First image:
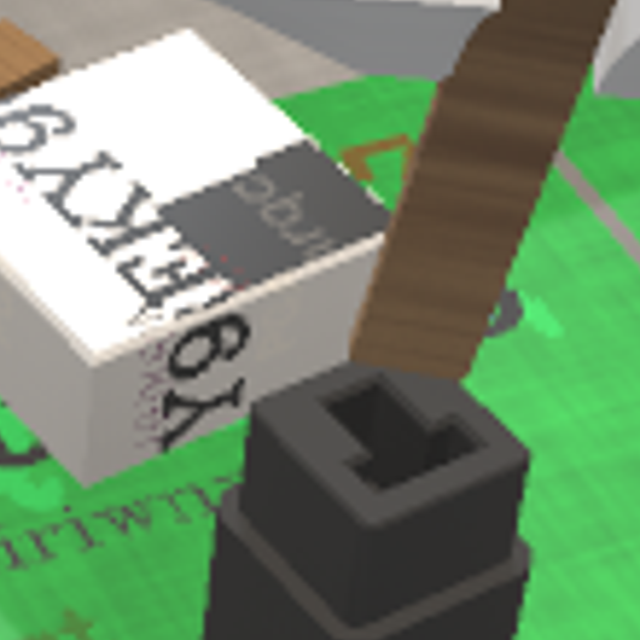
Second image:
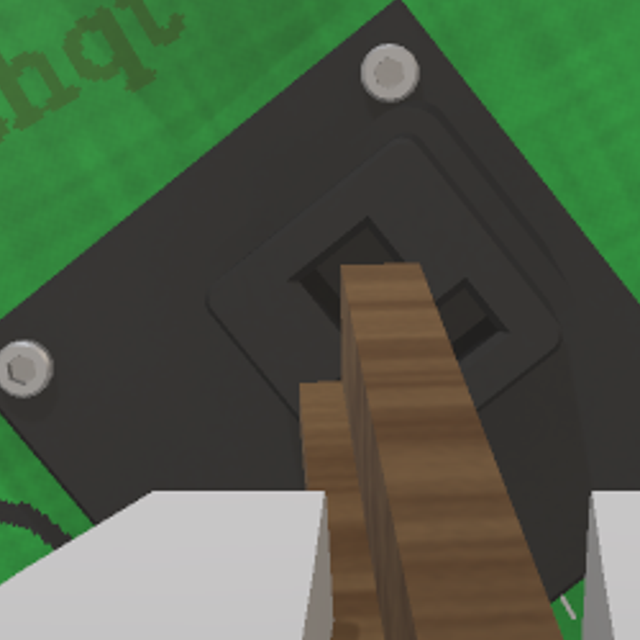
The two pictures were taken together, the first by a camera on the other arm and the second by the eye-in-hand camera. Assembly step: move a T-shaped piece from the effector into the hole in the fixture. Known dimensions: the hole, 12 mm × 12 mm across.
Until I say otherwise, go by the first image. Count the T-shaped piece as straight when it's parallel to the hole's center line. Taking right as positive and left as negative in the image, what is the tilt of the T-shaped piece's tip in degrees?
-7.2°

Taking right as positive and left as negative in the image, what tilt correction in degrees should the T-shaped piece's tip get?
7.2°

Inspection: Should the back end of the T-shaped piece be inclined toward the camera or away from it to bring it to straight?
The back end should be inclined 7.7° away from the camera.

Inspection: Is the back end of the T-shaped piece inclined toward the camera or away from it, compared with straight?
The back end is inclined 7.7° toward the camera.

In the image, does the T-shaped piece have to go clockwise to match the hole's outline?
No.

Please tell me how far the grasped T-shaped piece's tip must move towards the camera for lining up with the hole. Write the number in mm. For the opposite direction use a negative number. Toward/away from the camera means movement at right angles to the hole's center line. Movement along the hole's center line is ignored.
0.2

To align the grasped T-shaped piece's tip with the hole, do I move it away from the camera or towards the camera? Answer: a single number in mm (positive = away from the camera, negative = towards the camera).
-0.2

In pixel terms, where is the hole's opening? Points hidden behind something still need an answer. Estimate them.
(390, 428)

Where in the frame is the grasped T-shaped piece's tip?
(409, 326)

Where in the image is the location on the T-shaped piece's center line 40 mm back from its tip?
(523, 15)

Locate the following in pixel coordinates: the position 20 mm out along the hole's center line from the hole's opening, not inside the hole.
(416, 265)

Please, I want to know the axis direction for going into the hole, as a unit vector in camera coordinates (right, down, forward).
[-0.02, 0.70, 0.71]

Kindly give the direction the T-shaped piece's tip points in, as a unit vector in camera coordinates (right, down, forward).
[-0.12, 0.58, 0.81]

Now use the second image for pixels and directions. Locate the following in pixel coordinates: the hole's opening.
(383, 319)

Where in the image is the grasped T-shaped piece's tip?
(380, 343)

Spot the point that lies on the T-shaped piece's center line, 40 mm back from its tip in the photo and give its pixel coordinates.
(447, 611)

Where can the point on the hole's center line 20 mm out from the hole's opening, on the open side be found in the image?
(370, 365)

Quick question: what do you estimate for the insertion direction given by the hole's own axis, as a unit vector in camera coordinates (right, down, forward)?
[0.00, -0.13, 0.99]

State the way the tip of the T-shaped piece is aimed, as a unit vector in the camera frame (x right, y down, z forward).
[-0.12, -0.27, 0.96]

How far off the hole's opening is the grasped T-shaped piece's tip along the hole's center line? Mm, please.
12.6 mm

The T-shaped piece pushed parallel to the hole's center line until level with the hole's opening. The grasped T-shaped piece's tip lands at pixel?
(387, 316)

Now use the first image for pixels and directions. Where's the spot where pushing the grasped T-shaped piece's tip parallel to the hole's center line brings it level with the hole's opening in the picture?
(393, 426)
